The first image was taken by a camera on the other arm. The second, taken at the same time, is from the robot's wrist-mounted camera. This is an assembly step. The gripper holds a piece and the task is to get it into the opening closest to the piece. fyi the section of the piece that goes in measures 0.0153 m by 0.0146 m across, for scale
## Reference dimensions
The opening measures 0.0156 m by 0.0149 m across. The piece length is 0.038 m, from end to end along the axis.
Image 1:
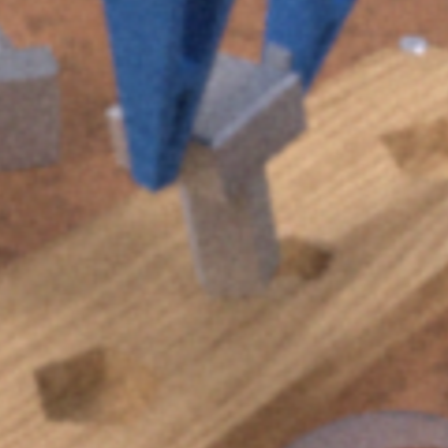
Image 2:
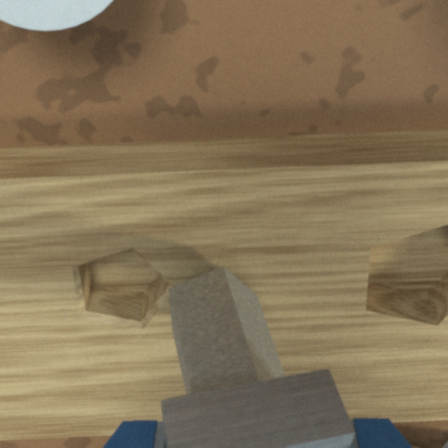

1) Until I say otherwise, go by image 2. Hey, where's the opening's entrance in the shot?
(121, 290)
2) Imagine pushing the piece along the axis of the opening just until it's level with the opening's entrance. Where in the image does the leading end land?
(208, 289)
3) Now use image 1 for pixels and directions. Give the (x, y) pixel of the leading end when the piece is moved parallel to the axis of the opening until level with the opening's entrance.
(237, 289)
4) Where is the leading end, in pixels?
(237, 274)
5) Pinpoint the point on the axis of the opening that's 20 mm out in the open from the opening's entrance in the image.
(295, 157)
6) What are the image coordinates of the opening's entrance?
(290, 255)
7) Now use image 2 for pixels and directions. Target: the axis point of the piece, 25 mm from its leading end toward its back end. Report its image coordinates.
(243, 425)
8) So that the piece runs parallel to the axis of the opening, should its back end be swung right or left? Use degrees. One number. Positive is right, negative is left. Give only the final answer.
-11
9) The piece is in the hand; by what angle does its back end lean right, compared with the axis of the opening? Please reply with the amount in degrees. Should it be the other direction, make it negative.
11
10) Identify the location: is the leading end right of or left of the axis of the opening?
Right
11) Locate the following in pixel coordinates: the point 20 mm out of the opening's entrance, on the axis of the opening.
(109, 379)
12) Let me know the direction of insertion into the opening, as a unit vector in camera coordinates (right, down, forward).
[-0.03, -0.52, 0.86]
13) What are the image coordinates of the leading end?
(208, 300)
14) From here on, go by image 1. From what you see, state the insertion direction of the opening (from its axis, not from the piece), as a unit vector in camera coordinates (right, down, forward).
[-0.03, 0.89, 0.45]
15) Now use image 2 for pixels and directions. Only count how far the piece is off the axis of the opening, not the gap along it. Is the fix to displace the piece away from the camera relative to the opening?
Yes
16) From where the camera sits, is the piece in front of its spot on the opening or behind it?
in front
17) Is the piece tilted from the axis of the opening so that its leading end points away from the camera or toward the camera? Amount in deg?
Toward, 4 degrees
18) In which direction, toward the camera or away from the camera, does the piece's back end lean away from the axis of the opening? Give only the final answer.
Away
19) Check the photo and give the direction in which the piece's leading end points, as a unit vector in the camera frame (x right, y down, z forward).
[-0.21, -0.57, 0.79]
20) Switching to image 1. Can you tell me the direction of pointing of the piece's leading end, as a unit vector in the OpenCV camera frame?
[0.15, 0.84, 0.52]
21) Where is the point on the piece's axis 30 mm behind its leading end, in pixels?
(210, 131)
